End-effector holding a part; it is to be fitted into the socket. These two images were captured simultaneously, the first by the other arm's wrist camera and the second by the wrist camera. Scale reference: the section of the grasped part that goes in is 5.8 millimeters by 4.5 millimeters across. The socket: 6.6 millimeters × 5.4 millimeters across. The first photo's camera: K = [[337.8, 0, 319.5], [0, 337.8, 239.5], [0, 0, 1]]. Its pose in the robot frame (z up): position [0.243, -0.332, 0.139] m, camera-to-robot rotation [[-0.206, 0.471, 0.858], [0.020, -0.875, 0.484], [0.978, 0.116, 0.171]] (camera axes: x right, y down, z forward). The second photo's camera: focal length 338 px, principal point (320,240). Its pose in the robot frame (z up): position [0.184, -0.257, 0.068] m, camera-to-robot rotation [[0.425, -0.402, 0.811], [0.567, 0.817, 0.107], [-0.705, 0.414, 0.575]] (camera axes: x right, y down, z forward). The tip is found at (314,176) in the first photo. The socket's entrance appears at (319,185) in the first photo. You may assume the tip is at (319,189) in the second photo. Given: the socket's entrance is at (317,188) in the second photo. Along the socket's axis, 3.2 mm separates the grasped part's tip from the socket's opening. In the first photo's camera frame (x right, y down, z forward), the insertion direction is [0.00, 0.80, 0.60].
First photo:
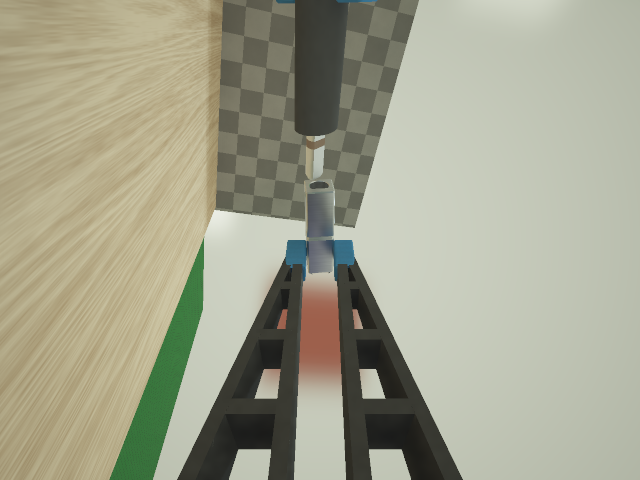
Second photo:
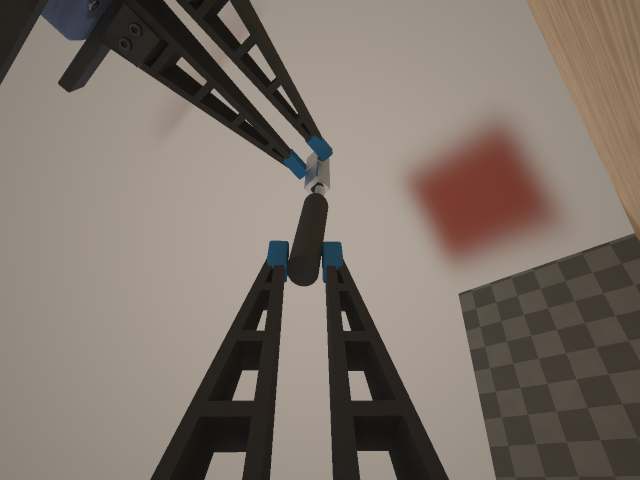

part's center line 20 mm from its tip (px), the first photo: (316,117)
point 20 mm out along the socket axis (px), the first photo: (318,126)
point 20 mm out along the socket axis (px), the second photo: (316,209)
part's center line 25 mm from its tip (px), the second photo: (313,216)
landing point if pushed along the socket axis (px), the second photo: (319,186)
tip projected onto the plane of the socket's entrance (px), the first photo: (314,185)
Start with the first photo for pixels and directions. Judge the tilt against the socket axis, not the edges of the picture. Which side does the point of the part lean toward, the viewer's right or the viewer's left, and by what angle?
The viewer's left, 3°
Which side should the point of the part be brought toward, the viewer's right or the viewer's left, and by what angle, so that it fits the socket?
The viewer's right, 3°
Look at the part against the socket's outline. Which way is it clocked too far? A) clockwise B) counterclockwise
B
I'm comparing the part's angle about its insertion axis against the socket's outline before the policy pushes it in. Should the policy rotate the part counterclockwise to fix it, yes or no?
No.
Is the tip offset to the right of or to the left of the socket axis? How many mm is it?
1.7 mm left
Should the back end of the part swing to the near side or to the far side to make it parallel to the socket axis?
far side
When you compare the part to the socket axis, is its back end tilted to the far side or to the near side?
near side
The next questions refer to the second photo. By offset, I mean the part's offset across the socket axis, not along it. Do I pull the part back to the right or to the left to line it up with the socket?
left
